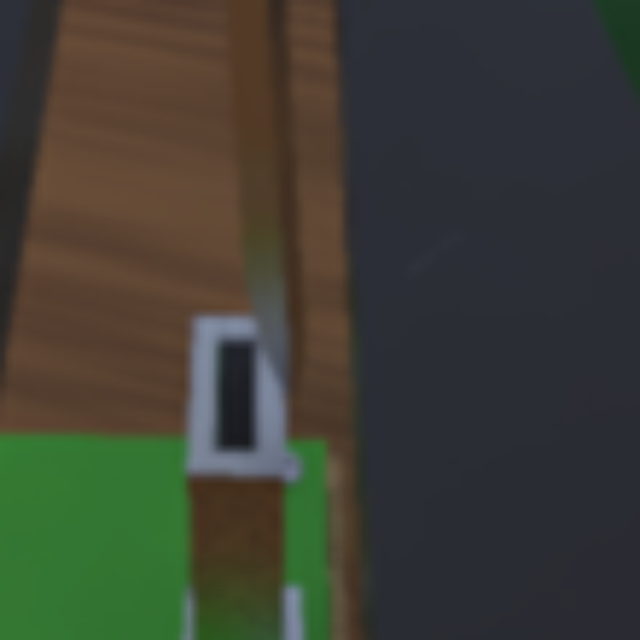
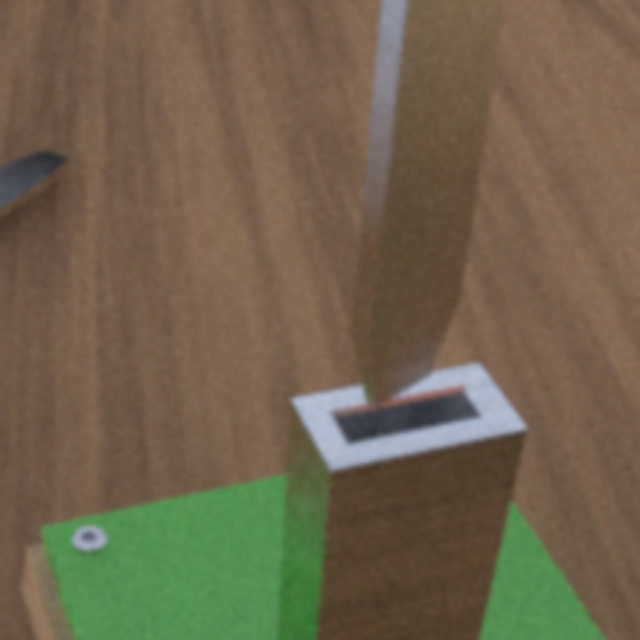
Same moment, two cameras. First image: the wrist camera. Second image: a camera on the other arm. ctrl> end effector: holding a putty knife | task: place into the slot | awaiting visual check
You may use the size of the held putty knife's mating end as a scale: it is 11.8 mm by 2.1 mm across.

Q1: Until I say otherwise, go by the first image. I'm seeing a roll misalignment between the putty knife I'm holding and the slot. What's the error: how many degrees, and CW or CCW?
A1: 24.3° CCW
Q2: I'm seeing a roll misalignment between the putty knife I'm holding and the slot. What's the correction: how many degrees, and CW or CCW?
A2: 24.3° CW
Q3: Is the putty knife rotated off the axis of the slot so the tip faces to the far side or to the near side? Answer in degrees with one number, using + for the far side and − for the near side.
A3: -1.1
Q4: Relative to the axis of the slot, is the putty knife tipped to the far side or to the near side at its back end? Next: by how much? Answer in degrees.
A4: 1.1° to the far side
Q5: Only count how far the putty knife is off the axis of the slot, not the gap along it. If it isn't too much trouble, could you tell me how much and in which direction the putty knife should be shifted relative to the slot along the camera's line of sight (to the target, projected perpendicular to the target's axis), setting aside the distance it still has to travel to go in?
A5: 4.2 mm away from the camera
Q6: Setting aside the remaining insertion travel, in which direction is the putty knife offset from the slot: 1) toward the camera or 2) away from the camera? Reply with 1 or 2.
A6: 1
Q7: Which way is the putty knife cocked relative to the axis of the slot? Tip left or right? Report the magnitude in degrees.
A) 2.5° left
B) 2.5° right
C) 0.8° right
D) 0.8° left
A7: B
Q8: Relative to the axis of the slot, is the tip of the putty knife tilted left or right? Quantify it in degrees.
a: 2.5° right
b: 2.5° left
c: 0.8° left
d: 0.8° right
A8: a
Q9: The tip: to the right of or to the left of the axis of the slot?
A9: Right
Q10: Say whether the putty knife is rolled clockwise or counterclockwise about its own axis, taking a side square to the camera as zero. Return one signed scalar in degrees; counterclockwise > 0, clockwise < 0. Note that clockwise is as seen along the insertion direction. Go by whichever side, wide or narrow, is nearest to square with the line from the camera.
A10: +21.3
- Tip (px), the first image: x=278, y=372
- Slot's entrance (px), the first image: x=237, y=392
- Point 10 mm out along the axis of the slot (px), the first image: x=236, y=322
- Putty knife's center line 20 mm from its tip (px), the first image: x=269, y=223
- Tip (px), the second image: x=398, y=389
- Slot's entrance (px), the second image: x=409, y=413
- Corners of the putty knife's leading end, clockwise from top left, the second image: x=365, y=402, x=420, y=371, x=429, y=376, x=375, y=408
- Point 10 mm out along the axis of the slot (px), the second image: x=421, y=328
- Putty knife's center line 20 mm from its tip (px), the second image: x=423, y=187
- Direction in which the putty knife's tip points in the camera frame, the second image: [-0.08, 0.75, 0.66]
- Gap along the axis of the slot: 7.5 mm
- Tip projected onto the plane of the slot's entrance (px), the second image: x=389, y=453
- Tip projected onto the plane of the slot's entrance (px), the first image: x=279, y=425
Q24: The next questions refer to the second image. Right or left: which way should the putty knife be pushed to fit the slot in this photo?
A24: It should be pushed to the right.
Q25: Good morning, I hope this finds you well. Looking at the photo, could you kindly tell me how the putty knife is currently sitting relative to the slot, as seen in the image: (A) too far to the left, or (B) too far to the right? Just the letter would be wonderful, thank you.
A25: A
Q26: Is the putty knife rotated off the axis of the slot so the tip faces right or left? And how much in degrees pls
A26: 0.3° right
